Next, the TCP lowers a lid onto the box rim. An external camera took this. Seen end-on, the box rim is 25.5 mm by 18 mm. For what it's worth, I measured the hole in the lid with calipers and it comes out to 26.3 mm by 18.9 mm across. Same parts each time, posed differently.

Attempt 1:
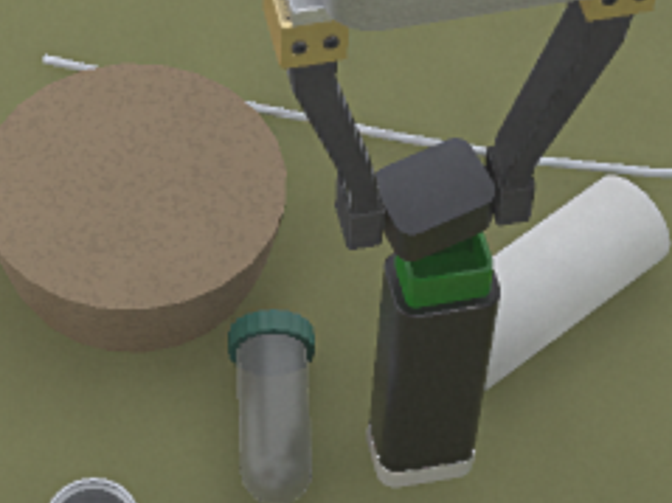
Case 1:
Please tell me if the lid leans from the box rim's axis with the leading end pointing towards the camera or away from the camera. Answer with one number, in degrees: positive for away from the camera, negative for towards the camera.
10

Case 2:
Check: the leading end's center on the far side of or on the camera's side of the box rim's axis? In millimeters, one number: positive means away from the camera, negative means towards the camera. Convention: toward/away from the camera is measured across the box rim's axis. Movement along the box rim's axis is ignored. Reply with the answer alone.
-3

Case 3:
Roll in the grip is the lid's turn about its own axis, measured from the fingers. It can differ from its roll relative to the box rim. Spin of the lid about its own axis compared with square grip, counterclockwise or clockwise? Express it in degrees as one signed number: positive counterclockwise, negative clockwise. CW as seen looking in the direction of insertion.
13
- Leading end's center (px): (432, 214)

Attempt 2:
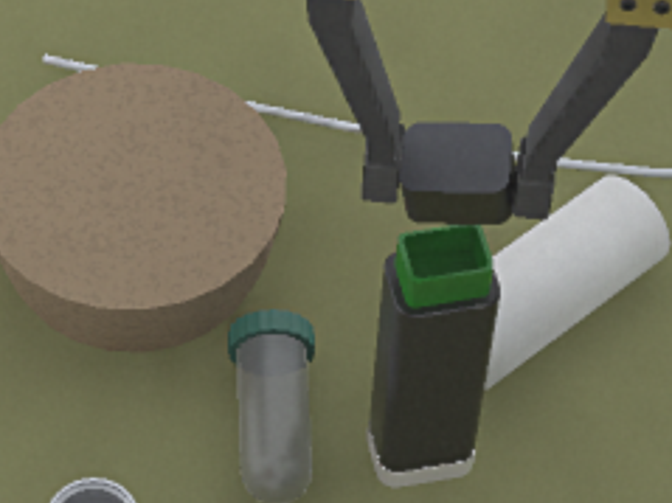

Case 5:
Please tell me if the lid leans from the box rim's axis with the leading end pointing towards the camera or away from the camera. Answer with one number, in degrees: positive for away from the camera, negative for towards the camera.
7

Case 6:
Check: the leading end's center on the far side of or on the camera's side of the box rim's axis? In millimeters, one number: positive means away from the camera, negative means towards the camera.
2

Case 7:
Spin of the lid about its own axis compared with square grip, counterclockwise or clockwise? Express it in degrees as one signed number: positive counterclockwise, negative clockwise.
0
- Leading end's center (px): (460, 190)

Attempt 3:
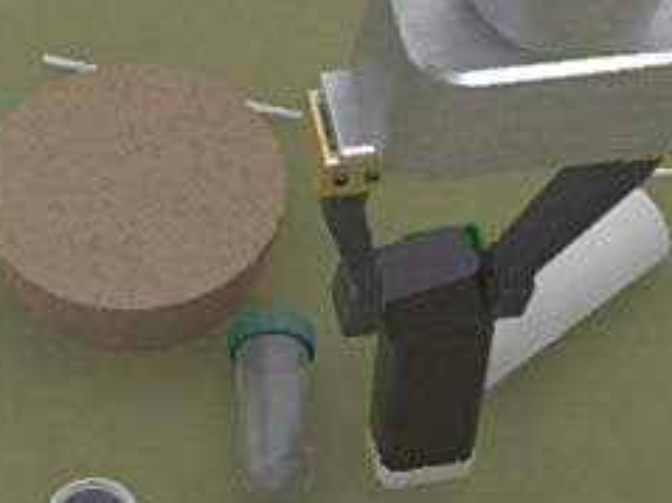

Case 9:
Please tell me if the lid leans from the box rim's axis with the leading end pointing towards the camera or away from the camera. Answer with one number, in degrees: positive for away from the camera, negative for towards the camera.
-11

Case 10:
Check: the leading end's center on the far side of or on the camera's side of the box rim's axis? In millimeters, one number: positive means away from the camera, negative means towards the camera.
-24

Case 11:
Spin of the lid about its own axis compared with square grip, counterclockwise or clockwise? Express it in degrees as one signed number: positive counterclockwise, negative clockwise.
-2
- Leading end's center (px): (431, 307)

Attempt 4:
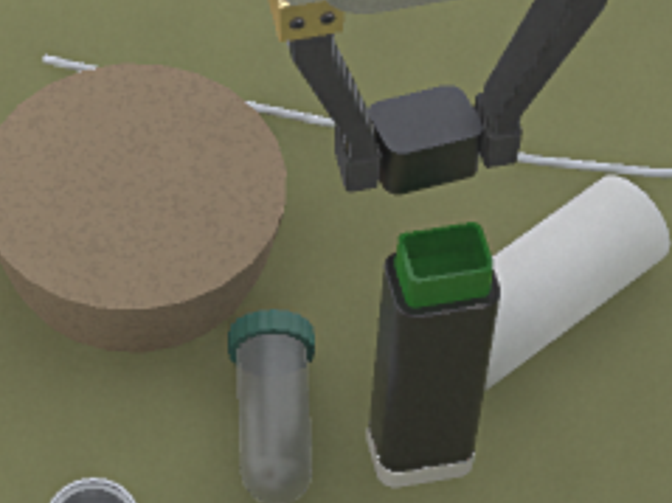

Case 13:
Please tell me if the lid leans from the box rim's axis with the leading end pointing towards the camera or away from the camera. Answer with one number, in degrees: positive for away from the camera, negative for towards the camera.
-7

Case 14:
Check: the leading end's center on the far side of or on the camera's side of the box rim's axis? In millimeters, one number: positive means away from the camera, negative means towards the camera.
28

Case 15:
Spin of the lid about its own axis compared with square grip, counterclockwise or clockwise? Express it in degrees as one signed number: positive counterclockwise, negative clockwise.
8
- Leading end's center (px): (421, 161)

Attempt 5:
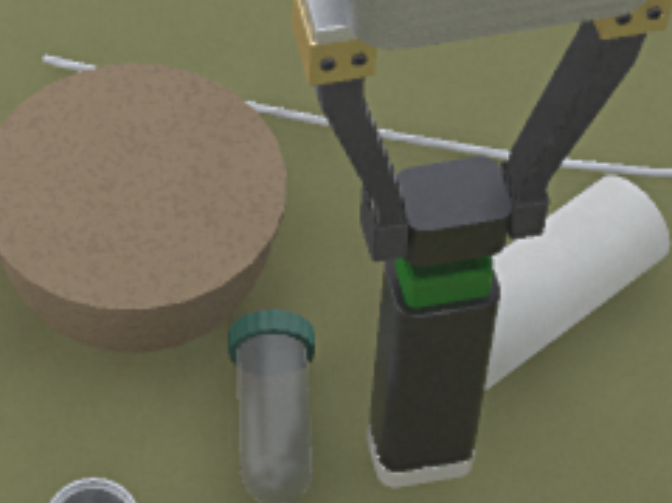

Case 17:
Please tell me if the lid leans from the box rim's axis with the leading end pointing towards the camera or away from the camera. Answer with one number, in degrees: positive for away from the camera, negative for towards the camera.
0

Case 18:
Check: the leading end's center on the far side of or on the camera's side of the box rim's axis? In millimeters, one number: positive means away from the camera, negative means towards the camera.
0

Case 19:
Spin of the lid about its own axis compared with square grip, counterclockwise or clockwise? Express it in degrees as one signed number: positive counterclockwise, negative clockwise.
0
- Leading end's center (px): (448, 230)

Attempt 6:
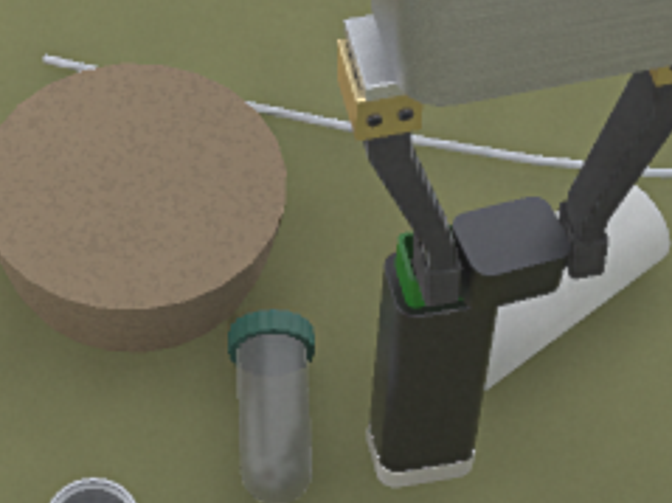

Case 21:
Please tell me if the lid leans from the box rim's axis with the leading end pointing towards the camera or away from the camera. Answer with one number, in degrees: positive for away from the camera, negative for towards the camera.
-1

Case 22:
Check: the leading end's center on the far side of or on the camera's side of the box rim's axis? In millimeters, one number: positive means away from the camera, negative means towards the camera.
-5

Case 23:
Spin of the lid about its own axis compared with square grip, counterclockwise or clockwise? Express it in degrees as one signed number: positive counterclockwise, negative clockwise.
8
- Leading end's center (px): (501, 271)

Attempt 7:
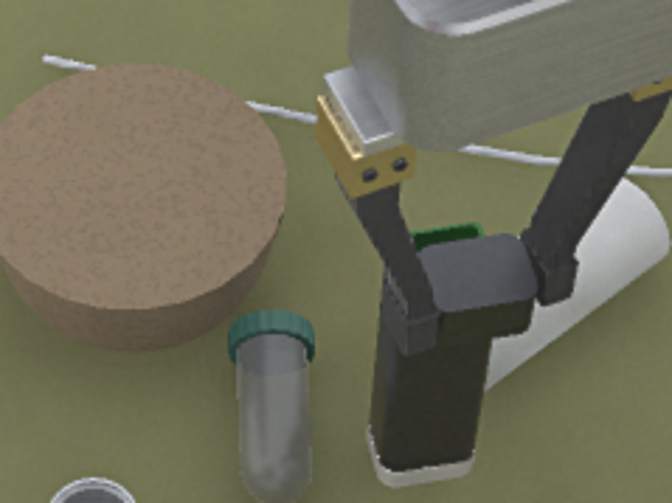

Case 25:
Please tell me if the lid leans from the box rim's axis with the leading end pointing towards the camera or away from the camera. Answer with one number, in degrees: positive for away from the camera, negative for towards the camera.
0

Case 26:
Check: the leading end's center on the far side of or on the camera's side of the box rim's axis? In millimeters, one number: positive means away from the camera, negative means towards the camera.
-25

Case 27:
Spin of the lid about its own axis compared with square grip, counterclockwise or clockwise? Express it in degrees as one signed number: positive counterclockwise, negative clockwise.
-12
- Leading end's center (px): (472, 308)

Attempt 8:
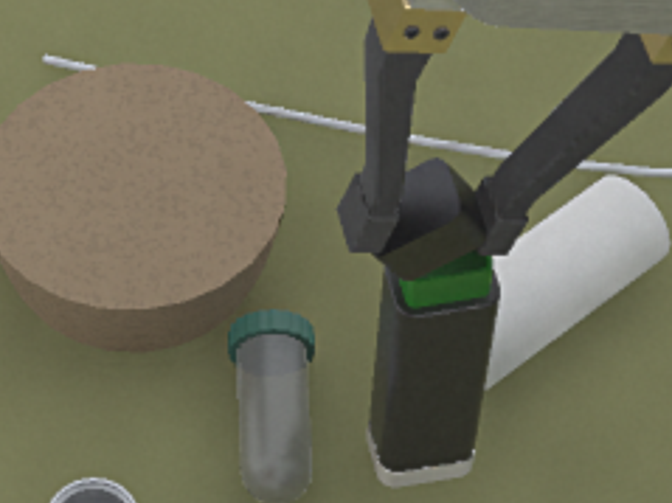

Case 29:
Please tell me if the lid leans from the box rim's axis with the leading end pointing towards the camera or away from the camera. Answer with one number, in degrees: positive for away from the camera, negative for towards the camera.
12

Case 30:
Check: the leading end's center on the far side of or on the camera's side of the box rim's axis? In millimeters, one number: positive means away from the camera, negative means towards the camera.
-2

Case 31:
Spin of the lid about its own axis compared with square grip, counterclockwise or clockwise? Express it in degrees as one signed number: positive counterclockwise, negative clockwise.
0
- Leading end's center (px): (435, 233)
